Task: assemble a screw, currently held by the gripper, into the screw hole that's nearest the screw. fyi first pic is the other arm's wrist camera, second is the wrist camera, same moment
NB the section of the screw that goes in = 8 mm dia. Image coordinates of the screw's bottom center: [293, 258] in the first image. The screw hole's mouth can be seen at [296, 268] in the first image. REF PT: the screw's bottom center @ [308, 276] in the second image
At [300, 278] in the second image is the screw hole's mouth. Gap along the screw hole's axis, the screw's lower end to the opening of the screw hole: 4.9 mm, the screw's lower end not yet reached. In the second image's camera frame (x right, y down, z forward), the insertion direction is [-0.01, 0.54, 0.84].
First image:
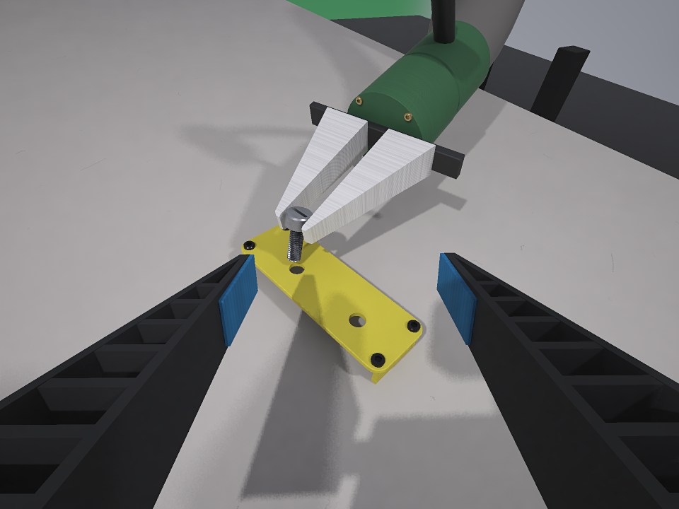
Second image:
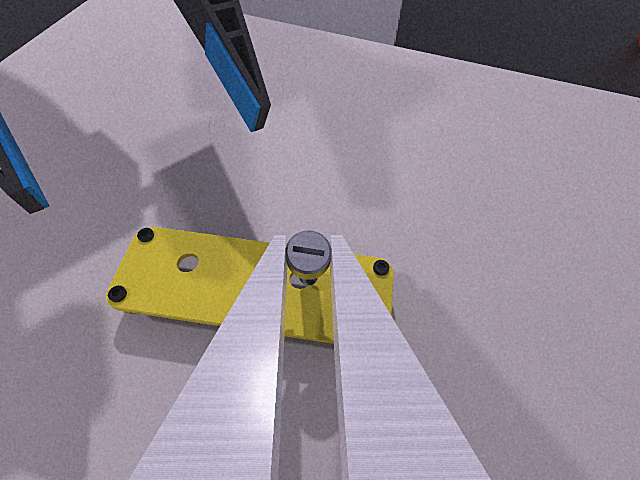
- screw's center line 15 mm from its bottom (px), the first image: [296, 236]
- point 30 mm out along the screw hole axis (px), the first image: [296, 228]
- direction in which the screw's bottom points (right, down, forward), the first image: [-0.18, 0.81, 0.56]
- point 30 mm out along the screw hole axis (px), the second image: [297, 239]
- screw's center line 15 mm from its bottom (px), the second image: [308, 264]
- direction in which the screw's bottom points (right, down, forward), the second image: [-0.03, 0.36, 0.93]
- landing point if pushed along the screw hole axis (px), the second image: [308, 281]
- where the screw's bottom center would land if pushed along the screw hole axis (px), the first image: [293, 264]
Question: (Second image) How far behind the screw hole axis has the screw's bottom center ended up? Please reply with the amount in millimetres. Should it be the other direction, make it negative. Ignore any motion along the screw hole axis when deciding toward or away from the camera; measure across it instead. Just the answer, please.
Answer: -1.6
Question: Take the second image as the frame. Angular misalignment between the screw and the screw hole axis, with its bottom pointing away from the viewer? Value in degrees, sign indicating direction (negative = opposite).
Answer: 11
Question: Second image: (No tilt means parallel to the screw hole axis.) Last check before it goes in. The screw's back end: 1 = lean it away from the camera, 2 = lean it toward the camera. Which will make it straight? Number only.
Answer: 1
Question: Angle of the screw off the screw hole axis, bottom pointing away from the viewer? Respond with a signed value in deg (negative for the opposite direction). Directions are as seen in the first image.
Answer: -9
